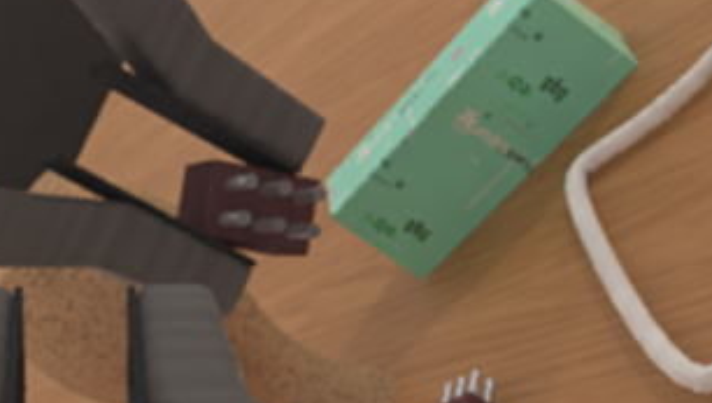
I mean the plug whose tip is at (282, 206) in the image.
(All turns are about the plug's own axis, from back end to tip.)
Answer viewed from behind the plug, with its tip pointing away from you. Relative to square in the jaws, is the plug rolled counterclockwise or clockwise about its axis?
clockwise
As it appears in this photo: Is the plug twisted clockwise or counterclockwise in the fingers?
counterclockwise
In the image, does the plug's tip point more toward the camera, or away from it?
toward
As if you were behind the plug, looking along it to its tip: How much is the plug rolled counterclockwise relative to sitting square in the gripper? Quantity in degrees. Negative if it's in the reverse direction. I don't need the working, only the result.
-17
